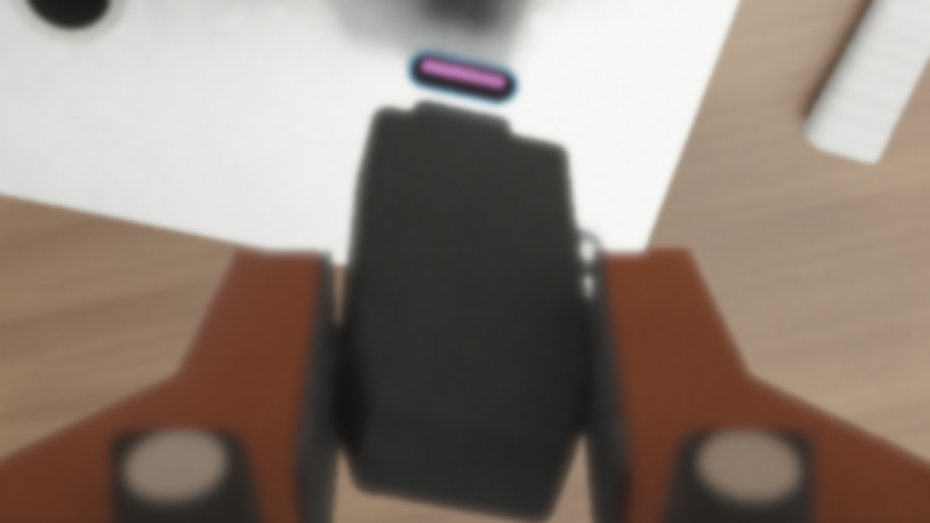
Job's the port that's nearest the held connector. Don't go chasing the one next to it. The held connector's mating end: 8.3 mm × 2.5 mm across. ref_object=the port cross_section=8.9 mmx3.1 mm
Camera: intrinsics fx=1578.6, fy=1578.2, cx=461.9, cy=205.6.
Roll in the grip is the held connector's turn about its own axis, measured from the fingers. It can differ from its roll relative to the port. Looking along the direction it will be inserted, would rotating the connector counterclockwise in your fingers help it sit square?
Yes
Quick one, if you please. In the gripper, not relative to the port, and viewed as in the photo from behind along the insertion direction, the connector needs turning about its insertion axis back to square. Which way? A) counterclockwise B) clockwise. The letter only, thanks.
A
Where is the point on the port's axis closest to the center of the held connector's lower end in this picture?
(463, 118)
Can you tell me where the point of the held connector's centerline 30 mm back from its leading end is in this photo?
(462, 361)
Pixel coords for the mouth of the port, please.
(463, 78)
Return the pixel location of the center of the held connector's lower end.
(461, 117)
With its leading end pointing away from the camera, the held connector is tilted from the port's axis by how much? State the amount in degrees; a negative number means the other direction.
0.0
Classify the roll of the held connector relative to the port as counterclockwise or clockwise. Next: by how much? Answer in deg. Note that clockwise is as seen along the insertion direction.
0.0°
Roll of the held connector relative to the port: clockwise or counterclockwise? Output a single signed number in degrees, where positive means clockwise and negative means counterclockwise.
0.0
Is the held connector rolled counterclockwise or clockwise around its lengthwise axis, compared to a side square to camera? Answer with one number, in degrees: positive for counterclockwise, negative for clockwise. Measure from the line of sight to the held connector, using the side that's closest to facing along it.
-14.3
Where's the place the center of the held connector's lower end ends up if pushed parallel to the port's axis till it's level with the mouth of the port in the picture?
(461, 78)
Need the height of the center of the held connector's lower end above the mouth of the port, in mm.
6.4 mm
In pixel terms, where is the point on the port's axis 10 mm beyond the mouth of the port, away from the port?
(463, 142)
